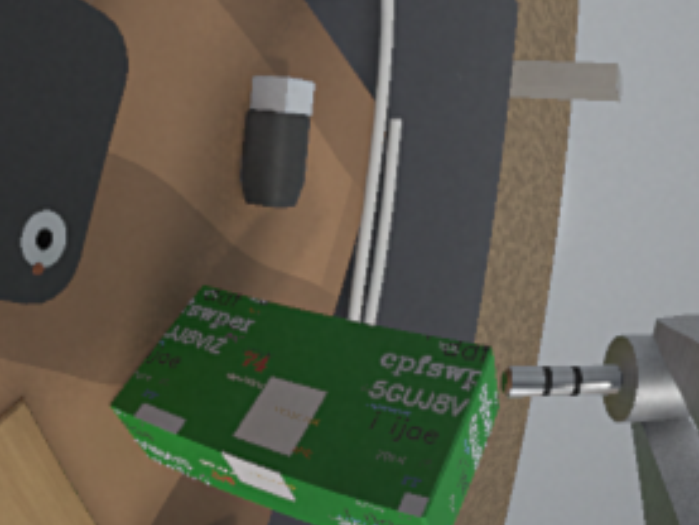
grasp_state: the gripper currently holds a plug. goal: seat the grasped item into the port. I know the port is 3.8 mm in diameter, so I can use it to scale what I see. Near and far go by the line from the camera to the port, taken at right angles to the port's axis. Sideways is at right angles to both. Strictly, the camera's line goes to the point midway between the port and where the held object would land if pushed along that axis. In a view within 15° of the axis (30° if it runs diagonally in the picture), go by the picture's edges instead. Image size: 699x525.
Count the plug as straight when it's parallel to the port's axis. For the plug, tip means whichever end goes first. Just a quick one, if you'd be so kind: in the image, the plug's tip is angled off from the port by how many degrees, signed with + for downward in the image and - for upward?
+9°
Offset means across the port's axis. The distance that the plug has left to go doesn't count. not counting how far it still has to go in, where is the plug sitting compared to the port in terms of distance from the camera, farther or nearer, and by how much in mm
farther, 5.6 mm
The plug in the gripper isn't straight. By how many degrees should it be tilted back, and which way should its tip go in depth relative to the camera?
28°, tip away from the camera
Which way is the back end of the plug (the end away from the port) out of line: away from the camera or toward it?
Away from the camera
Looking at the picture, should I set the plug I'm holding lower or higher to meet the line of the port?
higher
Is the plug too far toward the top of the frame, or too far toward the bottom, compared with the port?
Too far toward the bottom
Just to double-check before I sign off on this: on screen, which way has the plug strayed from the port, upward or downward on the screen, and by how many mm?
Downward, 3.4 mm
